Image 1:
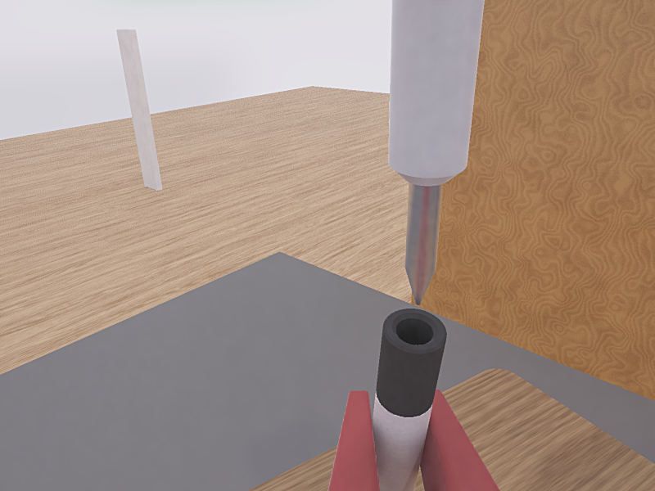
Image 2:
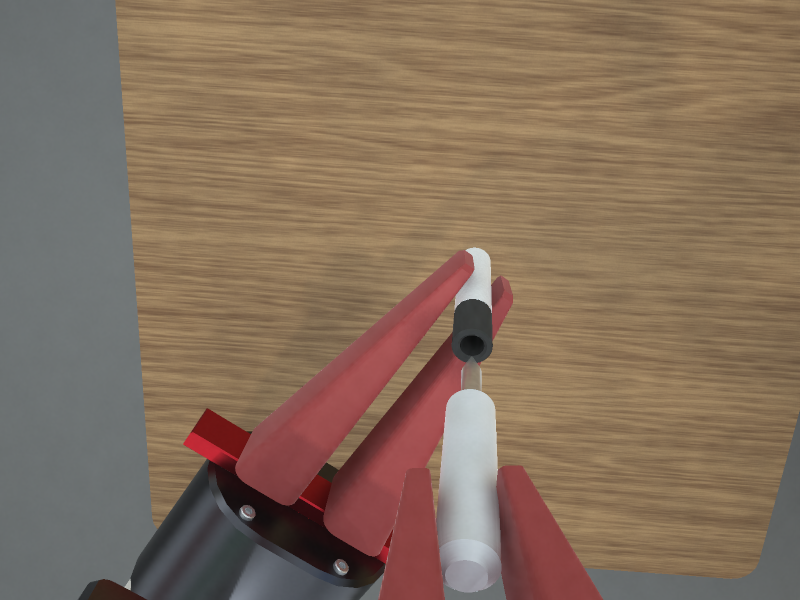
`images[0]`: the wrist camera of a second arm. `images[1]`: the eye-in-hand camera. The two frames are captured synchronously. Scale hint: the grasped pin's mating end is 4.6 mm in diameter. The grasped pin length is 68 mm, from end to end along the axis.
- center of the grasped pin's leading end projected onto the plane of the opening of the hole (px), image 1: [414, 327]
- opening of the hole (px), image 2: [472, 347]
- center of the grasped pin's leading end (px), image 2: [471, 357]
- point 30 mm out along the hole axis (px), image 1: [442, 157]
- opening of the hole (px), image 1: [414, 328]
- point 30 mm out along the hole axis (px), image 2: [470, 424]
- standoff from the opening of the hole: 5.1 mm
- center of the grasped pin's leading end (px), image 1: [418, 303]
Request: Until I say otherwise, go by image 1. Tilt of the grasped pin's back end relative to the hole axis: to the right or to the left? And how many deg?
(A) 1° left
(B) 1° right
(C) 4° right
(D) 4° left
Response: D
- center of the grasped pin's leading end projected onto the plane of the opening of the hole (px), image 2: [472, 346]
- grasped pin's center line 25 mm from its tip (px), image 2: [470, 414]
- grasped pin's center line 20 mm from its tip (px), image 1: [425, 185]
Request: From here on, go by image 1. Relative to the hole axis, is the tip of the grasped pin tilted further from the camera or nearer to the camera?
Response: nearer
